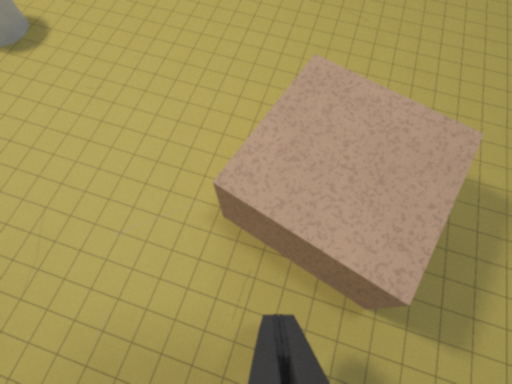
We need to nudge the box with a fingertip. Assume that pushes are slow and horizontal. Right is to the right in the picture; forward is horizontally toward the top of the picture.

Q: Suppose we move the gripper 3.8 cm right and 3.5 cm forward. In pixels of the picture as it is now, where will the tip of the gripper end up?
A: (356, 245)

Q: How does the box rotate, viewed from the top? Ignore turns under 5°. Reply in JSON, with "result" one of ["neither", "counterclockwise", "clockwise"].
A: {"result": "counterclockwise"}

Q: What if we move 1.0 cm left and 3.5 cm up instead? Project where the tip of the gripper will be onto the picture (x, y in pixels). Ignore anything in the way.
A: (254, 330)

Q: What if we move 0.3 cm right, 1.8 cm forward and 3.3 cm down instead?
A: (278, 290)

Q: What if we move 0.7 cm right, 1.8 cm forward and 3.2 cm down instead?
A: (286, 290)

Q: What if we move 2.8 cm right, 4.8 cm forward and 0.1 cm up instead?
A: (333, 219)

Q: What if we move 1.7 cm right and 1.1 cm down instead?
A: (312, 327)

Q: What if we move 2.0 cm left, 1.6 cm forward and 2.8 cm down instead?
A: (234, 292)

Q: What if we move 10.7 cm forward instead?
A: (272, 118)
